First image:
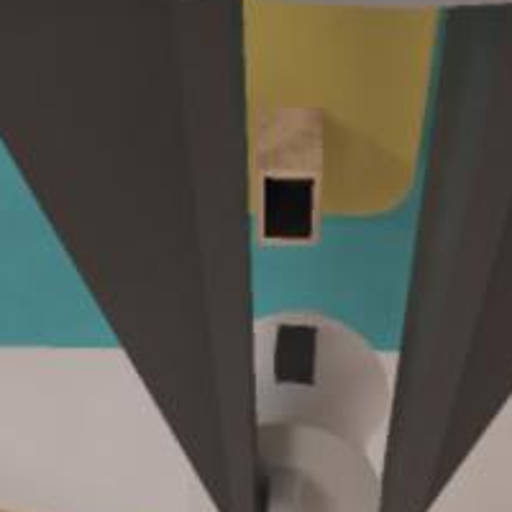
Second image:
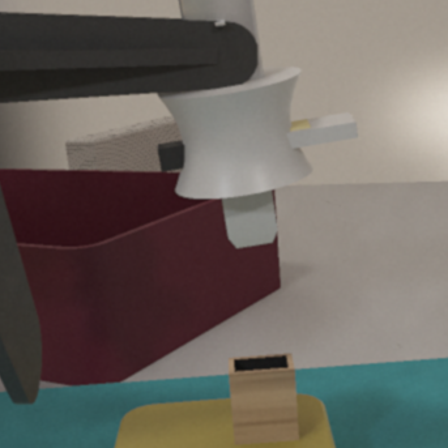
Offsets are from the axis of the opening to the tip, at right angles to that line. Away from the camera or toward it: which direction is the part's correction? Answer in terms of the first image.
Toward the camera.

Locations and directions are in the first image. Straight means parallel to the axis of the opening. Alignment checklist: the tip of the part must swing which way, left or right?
left

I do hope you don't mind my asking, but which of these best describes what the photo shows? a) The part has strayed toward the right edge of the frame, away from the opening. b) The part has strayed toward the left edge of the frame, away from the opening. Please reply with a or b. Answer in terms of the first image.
a

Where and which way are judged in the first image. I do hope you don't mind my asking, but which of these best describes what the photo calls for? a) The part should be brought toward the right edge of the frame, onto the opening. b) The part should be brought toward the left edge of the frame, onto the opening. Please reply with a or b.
b

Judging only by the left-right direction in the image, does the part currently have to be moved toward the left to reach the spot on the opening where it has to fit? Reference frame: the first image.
Yes

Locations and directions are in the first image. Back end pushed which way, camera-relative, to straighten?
Away from the camera.

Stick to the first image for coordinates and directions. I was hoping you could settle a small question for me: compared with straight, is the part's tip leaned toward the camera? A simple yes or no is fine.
No
